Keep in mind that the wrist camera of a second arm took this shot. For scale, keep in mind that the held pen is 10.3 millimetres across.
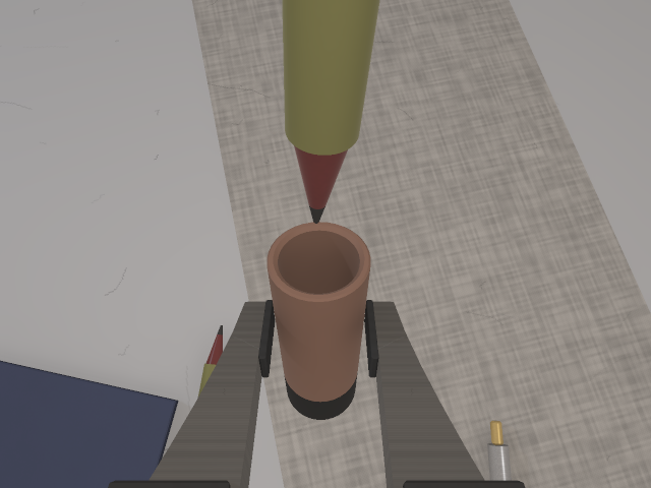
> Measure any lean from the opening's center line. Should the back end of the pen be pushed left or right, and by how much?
Left, 3.2°

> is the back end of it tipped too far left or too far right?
right

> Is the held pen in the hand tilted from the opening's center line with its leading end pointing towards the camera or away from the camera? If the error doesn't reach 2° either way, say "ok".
away

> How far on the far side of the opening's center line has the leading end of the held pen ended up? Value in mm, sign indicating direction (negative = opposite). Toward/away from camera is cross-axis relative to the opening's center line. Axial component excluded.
+1.1

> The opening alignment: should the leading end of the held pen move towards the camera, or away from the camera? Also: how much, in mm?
towards, 1.1 mm

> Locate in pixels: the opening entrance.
[318, 257]

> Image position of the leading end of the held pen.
[316, 221]

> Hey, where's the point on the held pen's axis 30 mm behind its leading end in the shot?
[326, 64]

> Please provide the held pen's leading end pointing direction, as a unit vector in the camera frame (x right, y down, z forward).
[-0.06, 0.58, 0.81]

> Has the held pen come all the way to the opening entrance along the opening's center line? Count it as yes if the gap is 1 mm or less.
no

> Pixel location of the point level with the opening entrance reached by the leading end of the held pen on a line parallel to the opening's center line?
[316, 253]
